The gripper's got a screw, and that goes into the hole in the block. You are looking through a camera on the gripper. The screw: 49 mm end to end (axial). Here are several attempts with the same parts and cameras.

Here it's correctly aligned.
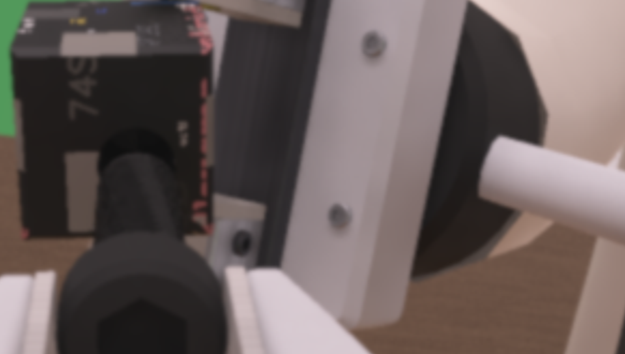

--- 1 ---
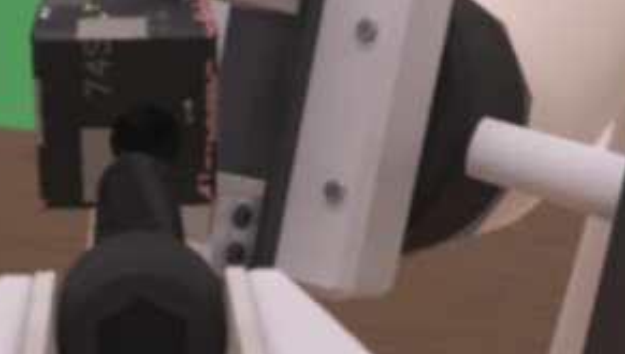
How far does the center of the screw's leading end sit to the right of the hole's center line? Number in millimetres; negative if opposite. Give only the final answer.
-2
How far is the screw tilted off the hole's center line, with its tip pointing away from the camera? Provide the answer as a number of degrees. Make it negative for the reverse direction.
0
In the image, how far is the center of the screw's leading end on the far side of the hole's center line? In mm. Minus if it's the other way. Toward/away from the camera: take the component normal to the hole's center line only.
-1
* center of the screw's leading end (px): [137, 191]

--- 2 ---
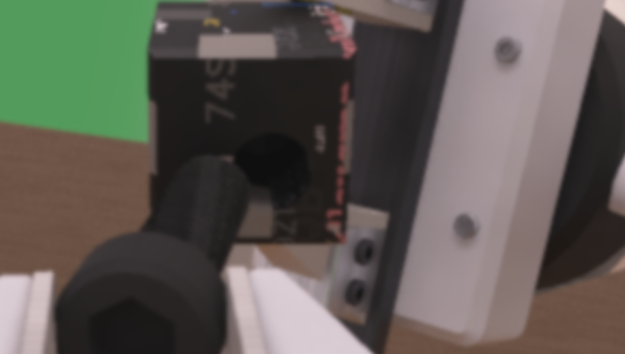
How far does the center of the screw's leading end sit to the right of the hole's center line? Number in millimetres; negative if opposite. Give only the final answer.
-9
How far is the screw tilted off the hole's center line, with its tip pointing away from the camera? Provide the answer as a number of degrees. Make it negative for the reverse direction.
1
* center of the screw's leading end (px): [211, 193]

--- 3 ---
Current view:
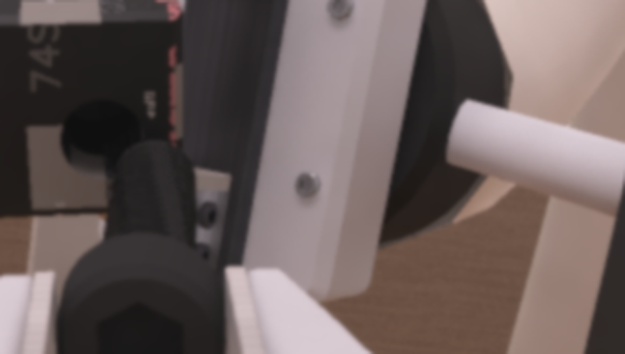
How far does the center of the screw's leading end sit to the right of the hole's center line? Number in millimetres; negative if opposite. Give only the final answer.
7
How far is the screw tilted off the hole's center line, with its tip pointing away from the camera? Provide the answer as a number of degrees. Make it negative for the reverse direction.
0
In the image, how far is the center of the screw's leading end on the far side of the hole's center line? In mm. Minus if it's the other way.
5
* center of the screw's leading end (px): [155, 177]

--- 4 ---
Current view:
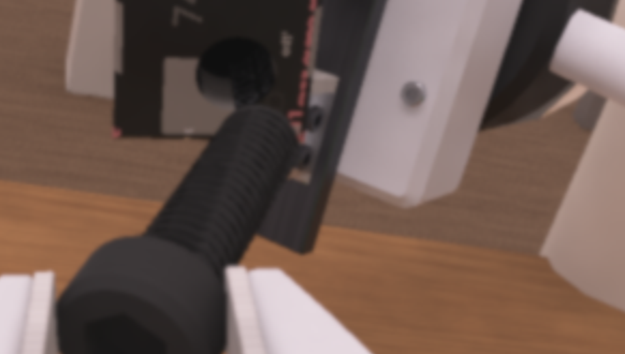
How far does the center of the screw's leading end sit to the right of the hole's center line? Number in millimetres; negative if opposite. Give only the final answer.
2
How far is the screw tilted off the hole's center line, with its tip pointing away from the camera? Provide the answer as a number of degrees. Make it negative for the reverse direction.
5
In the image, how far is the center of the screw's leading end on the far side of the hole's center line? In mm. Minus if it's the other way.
2
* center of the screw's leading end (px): [260, 141]

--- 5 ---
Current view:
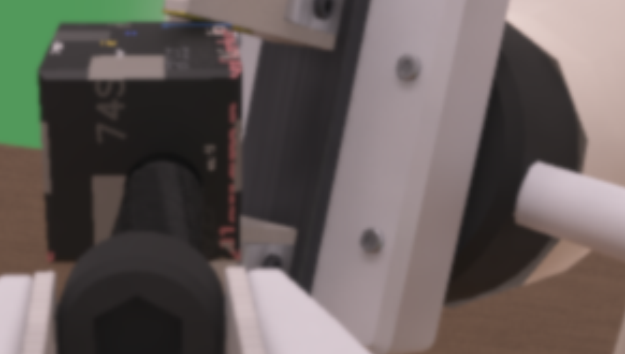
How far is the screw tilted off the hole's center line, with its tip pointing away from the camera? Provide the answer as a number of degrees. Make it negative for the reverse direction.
1
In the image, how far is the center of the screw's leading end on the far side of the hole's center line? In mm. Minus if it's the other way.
-2
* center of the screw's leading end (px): [163, 199]

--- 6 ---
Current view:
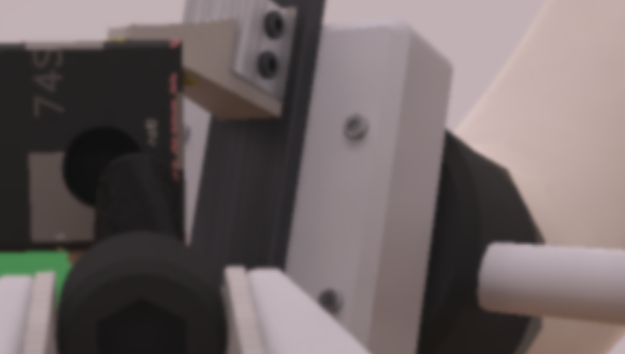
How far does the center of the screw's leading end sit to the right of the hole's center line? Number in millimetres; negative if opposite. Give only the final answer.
5
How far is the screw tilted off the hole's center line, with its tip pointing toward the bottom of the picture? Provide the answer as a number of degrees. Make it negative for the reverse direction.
-18
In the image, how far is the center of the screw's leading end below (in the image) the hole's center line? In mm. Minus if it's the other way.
3
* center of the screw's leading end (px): [137, 191]

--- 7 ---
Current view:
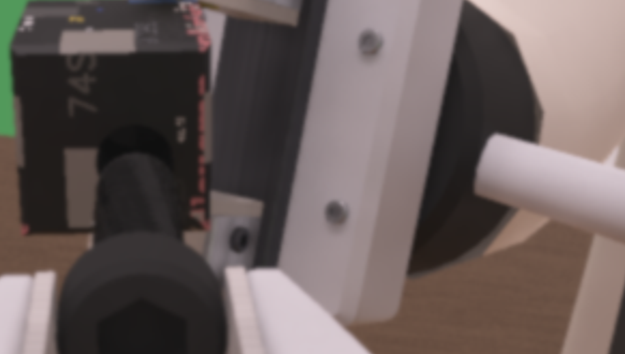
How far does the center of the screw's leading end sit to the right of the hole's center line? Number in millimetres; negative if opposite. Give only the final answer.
0
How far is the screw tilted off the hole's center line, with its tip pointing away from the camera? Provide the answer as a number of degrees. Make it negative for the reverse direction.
0
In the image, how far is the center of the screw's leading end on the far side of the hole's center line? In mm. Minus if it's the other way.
0
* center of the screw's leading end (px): [136, 191]
